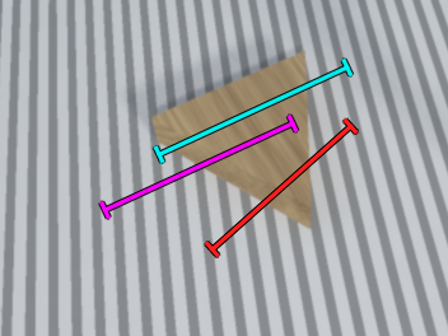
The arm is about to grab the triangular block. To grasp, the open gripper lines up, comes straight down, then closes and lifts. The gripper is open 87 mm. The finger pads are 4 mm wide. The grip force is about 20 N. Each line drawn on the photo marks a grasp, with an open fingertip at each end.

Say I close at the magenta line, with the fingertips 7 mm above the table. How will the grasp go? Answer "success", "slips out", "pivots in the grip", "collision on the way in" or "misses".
collision on the way in
